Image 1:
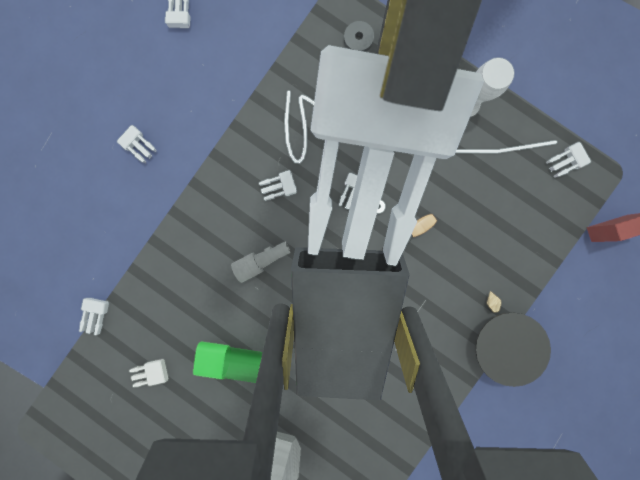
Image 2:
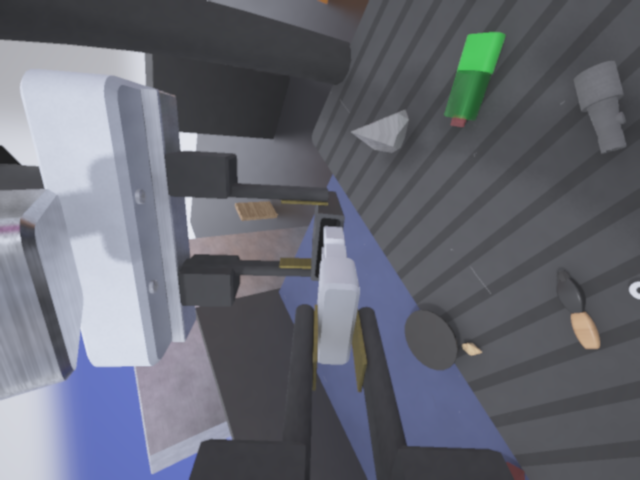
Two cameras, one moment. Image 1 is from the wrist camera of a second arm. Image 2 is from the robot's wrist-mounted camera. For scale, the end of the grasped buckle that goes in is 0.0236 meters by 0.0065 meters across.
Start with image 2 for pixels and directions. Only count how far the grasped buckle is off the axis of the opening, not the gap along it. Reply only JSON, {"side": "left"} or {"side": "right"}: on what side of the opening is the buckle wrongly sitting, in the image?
{"side": "right"}
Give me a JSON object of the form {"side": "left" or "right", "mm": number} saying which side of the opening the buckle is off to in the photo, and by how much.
{"side": "right", "mm": 1.3}
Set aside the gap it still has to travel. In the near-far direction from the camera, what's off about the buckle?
It's too far from the camera.
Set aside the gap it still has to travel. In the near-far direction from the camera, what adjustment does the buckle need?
Move it nearer the camera.
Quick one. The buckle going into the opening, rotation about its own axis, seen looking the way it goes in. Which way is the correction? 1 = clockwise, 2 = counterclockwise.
1
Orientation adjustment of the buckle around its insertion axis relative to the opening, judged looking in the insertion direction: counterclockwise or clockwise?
clockwise
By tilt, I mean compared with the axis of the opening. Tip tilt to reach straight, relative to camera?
8° away from the camera.
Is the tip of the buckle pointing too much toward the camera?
Yes
